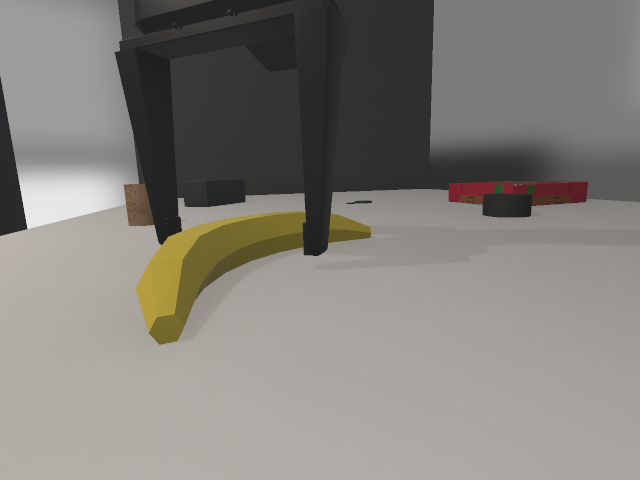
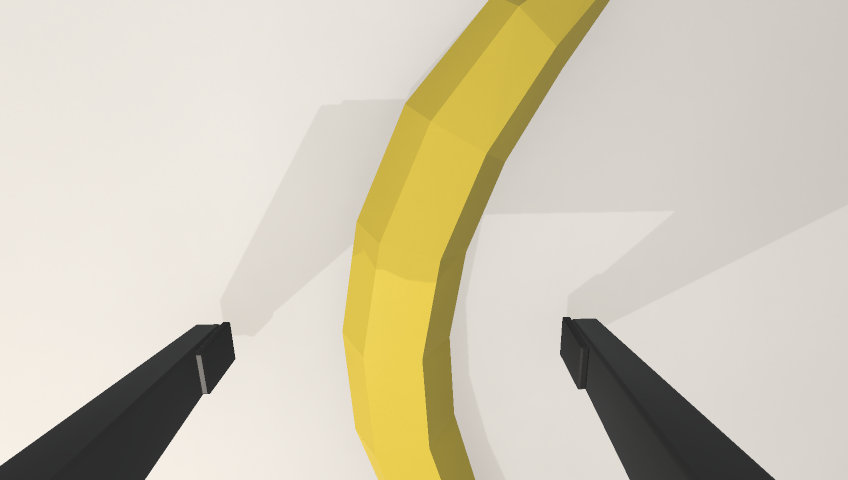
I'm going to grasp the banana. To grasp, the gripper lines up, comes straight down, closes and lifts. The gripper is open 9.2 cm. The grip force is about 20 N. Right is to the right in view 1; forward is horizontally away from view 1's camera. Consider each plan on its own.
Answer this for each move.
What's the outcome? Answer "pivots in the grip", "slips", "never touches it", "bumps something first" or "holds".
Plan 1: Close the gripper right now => holds
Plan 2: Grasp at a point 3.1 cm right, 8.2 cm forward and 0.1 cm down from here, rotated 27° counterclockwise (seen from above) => never touches it
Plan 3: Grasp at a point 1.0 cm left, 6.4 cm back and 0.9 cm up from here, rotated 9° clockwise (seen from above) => slips
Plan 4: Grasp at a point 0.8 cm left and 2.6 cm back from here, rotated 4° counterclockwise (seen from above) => holds
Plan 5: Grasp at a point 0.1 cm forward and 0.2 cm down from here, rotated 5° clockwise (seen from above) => holds
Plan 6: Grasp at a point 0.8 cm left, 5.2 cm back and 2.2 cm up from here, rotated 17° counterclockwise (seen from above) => never touches it
